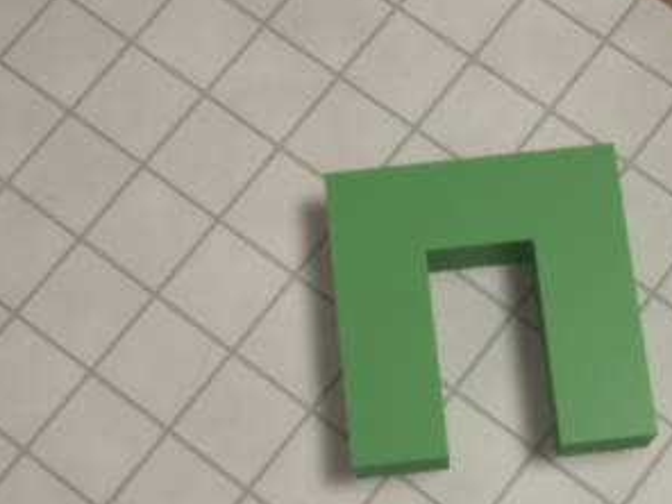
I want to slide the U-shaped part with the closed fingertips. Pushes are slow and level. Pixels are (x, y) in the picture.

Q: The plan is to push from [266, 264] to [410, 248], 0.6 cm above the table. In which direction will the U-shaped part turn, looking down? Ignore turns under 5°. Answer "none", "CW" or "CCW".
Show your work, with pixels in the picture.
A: In the picture, it goes mostly right.
The center of mass is at [484, 295]. Projected to the push's height, it's at [483, 300].
The push's line passes above the center of mass.
Pushing right, above the center of mass, turns it clockwise.
Answer: CW
